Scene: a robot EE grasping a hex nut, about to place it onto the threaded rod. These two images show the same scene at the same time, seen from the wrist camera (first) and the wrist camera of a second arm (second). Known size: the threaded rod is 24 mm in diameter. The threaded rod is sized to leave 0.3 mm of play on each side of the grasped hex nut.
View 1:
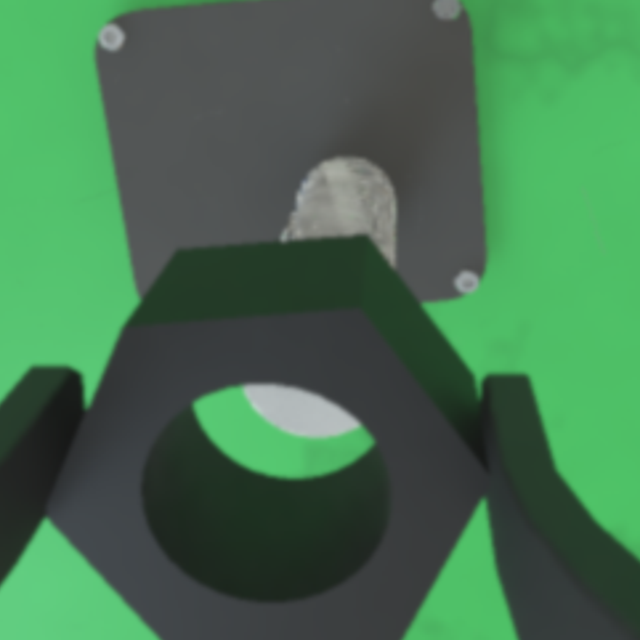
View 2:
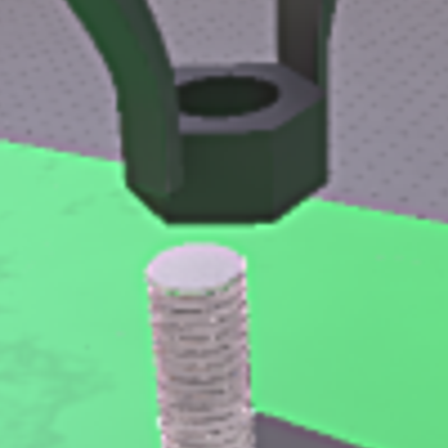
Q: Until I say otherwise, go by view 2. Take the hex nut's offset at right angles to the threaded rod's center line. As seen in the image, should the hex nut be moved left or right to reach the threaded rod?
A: Left
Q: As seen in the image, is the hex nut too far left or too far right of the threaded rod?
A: Too far right
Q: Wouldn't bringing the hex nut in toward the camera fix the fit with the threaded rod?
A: No
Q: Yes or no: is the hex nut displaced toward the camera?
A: Yes
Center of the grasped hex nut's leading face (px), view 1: (292, 389)
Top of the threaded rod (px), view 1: (315, 371)
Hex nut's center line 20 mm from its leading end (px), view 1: (267, 495)
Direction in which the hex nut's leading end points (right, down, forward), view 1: [0.00, -0.25, 0.97]
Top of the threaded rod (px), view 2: (195, 265)
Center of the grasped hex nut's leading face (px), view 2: (226, 186)
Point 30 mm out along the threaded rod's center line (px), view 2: (187, 143)
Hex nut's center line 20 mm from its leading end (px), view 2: (221, 97)
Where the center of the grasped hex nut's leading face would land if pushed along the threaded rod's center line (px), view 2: (230, 276)
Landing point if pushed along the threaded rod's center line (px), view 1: (311, 309)
